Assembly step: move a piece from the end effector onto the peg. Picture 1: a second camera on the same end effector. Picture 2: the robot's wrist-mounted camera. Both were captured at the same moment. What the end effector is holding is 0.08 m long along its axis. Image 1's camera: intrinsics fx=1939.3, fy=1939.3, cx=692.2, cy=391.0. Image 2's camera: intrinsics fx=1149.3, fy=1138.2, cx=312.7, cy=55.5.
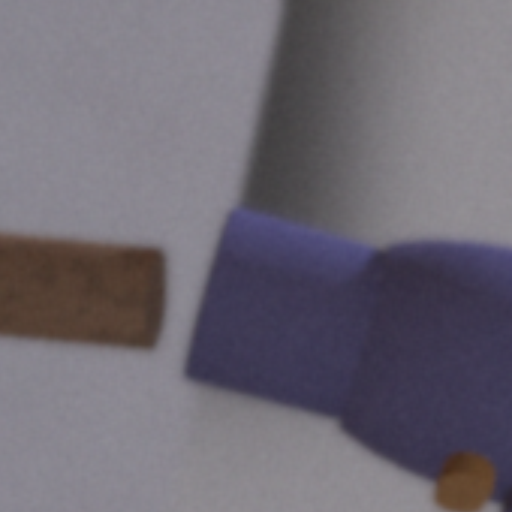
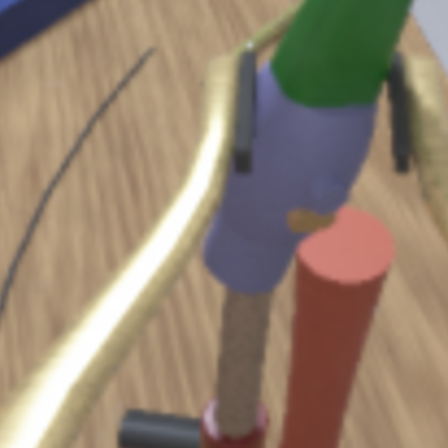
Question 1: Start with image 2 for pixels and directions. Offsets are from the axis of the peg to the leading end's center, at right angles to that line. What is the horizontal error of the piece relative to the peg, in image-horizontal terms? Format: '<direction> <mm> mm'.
left 1.3 mm

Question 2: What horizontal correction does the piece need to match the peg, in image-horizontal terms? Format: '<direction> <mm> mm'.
right 1.3 mm
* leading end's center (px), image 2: (244, 259)
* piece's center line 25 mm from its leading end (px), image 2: (288, 160)
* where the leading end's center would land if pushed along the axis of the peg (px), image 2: (242, 275)
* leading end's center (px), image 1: (207, 292)

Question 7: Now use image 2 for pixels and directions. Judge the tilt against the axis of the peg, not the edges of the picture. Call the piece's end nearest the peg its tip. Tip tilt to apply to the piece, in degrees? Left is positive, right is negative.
-12°

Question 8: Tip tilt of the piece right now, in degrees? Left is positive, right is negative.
+12°
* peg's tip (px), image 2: (250, 275)
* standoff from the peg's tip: 4.3 mm
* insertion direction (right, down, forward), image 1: [-0.99, -0.09, -0.07]
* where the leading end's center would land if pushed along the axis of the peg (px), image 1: (155, 287)
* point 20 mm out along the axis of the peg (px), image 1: (399, 322)

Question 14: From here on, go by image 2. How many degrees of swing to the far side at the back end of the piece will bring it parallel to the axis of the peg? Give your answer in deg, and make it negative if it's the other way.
0
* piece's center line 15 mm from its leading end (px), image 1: (385, 341)
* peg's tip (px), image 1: (156, 299)
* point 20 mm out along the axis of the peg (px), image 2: (258, 194)

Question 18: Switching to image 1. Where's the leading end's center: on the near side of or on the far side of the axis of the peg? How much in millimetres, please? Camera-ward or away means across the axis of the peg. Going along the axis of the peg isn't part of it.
0.9 mm to the near side

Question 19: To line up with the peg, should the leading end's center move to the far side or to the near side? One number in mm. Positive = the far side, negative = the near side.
0.9
